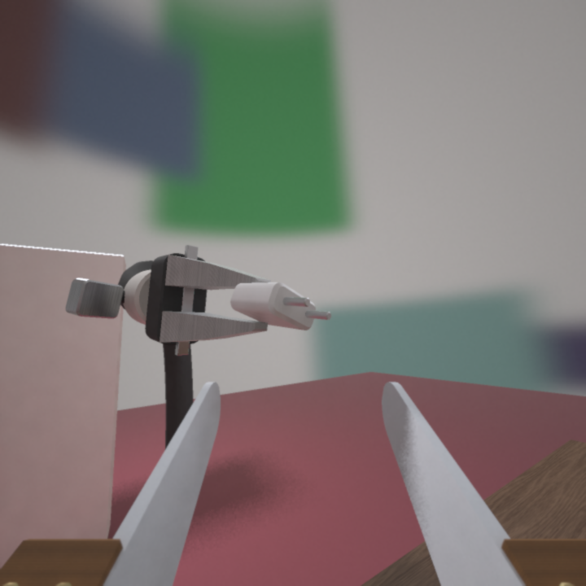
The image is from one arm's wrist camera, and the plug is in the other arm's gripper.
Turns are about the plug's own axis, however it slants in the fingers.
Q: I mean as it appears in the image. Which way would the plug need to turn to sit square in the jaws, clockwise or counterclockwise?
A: counterclockwise
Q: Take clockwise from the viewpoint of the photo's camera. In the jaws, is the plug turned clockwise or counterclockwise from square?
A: clockwise
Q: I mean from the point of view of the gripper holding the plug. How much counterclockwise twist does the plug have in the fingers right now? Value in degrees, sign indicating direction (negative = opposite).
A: 18
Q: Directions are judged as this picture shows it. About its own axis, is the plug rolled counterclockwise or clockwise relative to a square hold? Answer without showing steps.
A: clockwise
